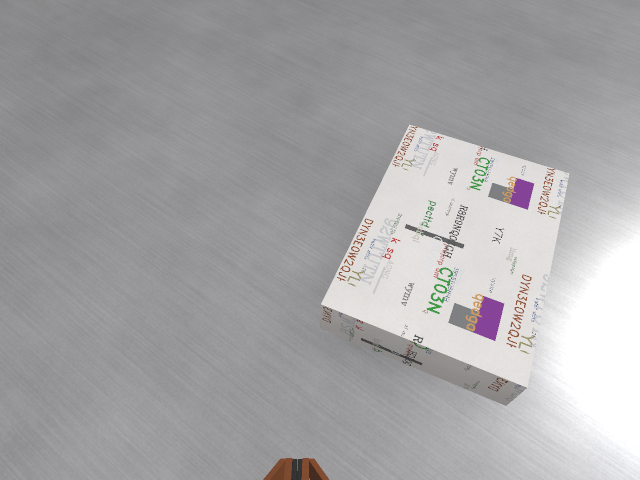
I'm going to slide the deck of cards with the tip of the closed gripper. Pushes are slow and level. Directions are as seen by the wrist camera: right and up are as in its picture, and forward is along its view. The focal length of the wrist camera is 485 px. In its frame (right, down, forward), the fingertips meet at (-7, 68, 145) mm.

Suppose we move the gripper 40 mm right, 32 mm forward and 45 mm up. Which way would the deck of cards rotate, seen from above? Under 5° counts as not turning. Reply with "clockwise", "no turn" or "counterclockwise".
no turn
